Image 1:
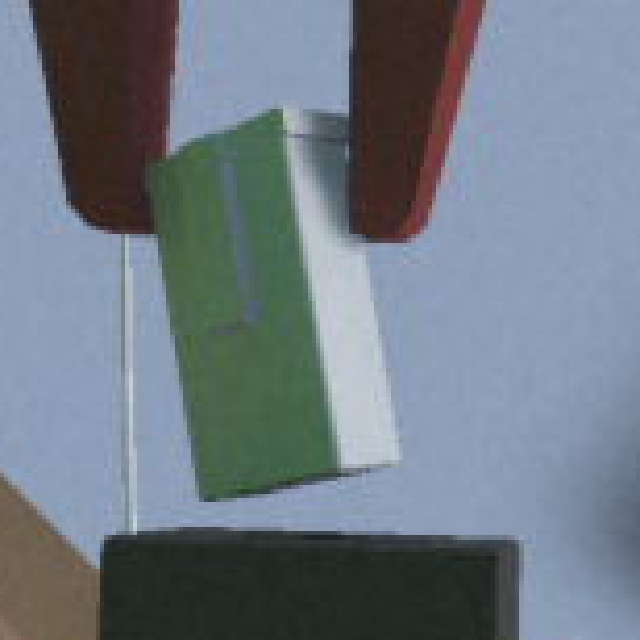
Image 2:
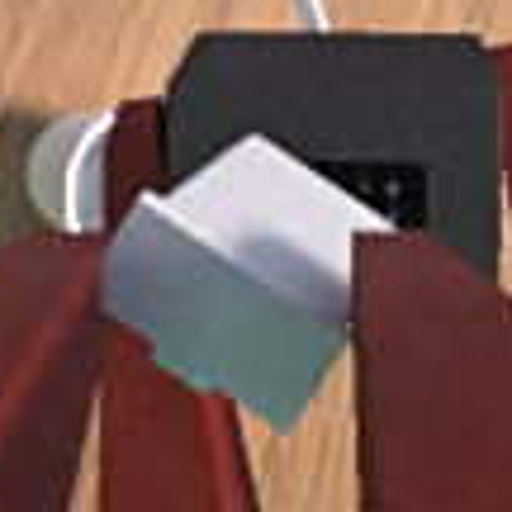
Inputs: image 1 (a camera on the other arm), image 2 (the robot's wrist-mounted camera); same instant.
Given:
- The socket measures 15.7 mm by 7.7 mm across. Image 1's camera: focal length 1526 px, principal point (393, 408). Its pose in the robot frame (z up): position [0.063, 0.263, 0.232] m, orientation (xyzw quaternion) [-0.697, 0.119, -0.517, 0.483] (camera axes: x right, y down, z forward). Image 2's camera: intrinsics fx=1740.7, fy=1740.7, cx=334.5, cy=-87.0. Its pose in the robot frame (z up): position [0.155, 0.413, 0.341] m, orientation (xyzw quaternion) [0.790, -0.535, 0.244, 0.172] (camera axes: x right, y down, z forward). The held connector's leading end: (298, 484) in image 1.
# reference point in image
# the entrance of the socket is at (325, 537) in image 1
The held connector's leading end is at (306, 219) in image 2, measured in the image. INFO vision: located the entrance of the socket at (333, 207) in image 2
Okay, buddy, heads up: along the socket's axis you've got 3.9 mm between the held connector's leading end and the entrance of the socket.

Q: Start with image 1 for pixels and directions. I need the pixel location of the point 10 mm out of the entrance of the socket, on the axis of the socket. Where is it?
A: (329, 405)
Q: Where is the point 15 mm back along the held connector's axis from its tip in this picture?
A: (266, 292)
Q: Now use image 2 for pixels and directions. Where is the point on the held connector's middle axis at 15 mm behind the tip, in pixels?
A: (258, 269)
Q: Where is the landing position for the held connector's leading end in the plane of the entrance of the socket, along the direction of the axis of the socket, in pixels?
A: (307, 207)
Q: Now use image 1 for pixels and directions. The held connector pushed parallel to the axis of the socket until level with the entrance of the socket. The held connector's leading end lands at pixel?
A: (297, 536)
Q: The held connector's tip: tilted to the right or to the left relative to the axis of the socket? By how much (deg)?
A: Right, 12°
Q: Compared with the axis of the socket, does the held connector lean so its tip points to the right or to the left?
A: Right
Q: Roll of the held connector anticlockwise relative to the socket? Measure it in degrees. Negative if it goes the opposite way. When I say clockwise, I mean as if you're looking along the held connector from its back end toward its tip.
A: -31
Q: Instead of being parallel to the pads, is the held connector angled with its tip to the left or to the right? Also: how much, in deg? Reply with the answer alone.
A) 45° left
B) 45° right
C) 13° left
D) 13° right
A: D
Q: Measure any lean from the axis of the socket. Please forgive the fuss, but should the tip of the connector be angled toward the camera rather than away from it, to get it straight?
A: No
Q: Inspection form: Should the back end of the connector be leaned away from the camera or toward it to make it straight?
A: The back end should be leaned 3° toward the camera.
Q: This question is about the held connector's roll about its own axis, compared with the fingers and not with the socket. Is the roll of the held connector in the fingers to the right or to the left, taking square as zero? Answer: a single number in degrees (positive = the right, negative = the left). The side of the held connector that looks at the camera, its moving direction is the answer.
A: -31
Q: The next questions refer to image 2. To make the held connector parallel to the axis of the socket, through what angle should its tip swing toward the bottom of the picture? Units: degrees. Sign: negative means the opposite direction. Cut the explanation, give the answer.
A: -1
